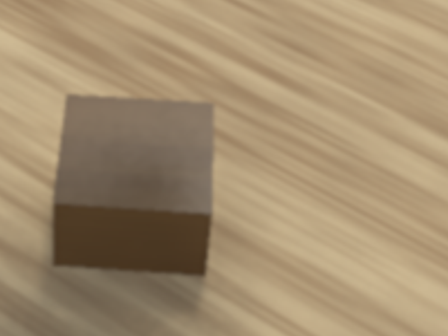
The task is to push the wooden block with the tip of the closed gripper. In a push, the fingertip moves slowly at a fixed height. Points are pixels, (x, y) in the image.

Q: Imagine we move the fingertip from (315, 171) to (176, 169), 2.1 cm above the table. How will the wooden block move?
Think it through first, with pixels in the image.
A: In the image, it goes mostly left.
The center of mass is at (134, 183). Projected to the push's height, it's at (135, 169).
The push's line passes through the center of mass.
Pushing left, through the center of mass, slides it with almost no turn.
Answer: It slides along with almost no turn.
